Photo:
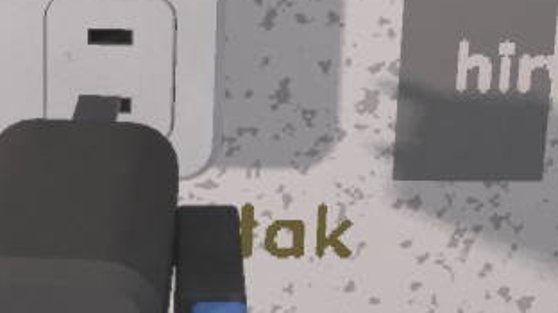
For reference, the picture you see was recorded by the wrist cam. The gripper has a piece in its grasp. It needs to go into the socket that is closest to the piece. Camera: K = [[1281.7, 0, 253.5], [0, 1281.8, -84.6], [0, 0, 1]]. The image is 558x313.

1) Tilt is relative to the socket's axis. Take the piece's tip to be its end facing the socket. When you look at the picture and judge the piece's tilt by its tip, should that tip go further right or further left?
The tip should go further left.
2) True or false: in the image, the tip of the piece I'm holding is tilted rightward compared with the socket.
True
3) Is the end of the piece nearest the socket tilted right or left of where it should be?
right
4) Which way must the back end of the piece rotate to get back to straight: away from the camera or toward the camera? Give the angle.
Toward the camera, 4°
